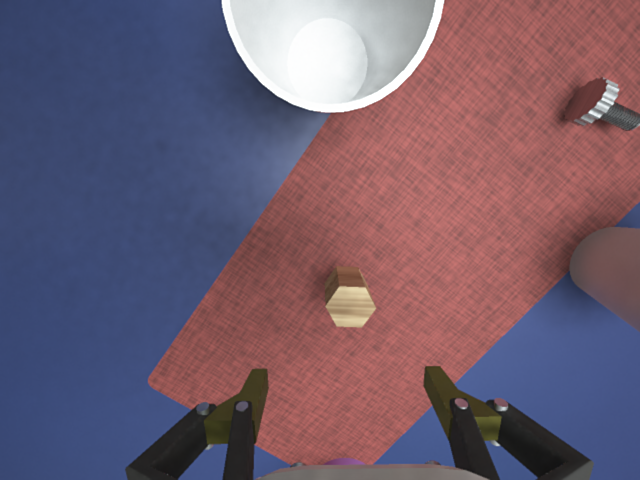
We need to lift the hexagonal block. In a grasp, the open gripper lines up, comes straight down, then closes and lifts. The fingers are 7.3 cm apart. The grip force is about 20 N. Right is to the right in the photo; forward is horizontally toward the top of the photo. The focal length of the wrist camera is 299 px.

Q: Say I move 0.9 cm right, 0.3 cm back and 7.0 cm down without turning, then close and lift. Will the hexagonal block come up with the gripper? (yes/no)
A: no

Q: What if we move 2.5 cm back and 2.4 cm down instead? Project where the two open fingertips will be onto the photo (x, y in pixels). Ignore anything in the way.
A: (277, 385) and (405, 383)

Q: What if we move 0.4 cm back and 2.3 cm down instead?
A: (275, 355) and (409, 353)
